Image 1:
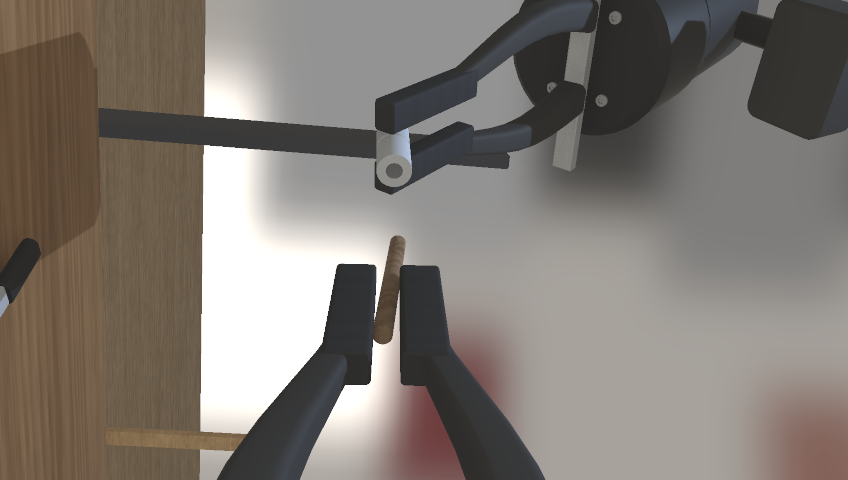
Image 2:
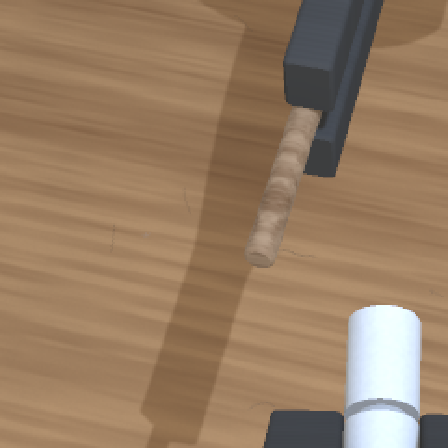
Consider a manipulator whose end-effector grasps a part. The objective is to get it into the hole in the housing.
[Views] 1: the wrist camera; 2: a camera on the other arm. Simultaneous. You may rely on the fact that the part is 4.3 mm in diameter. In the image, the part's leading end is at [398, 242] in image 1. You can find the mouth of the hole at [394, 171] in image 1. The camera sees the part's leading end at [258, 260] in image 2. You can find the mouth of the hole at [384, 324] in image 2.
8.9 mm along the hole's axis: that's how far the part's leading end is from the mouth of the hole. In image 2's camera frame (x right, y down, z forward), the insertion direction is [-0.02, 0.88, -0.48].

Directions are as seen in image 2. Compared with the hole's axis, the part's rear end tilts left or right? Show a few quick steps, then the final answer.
Tip at [258, 260]
20 mm back along its center line: [292, 153]
If it were straight, that would be at [267, 143]
The difference has a component of 25.2 px right
At about 7.04 px/mm, that's 25.2 / 7.04 = 3.6 mm
Its rear end leans asin(3.6 / 20) = 10° that way, so its tip points left
Answer: Right

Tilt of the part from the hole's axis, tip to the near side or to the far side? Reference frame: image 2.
Near side

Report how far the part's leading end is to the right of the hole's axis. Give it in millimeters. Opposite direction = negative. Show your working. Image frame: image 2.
Tip at [258, 260], hole at [384, 324]
Gap along the axis ≈ 8.9 mm
Pushed straight in, it lands at [253, 315]
Its miss has a component of 130.8 px left
Scale that way ≈ 7.54 px/mm
Offset = 130.8 / 7.54 = 17.3 mm
Answer: -17.3

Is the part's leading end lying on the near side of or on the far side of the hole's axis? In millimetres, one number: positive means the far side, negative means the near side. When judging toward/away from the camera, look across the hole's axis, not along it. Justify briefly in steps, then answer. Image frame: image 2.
Image 2: tip at [258, 260], hole at [384, 324]
Image 1: tip at [398, 242], hole at [394, 171]
Let g be the gap along the axis, d the offset away from image 2's camera, and s the offset to the right in image 2
s ≈ -17.3 mm
In image 2 it looks 8.2 mm out along the axis: 0.85 g - 0.53 d - 0.03 s = 8.2
In image 1 it looks 0.2 mm across the axis (right is positive): -1.0 d = 0.2
Solving: g = 8.9 mm, d = -0.2 mm
Answer: -0.2
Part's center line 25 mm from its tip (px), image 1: [392, 277]
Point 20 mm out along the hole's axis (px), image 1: [395, 204]
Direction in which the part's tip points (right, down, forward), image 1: [0.03, -0.34, 0.94]
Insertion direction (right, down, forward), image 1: [-0.05, -0.50, 0.86]
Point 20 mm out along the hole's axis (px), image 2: [387, 203]
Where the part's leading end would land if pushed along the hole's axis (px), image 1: [397, 226]

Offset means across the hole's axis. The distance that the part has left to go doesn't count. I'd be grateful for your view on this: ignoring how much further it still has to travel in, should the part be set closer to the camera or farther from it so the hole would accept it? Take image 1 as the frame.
closer
